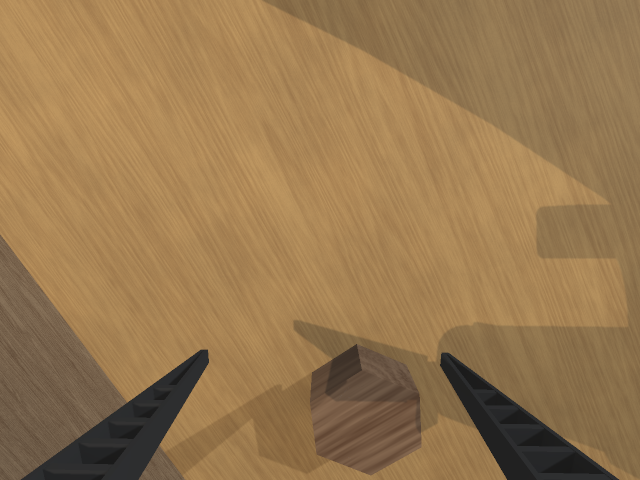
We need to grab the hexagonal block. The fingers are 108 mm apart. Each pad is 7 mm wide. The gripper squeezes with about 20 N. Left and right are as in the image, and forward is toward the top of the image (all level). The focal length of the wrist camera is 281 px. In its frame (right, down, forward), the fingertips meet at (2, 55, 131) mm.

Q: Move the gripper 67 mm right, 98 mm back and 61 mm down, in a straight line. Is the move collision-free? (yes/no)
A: no

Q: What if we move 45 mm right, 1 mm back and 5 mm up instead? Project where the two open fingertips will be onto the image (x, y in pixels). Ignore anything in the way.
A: (303, 365) and (547, 369)

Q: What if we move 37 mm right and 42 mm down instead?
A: (296, 315) and (473, 317)

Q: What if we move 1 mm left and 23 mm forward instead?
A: (203, 310) and (443, 313)

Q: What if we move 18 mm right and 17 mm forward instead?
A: (244, 321) and (484, 324)

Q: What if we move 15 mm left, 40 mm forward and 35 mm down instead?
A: (201, 254) and (393, 255)

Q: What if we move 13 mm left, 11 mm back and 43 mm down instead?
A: (216, 331) and (389, 333)
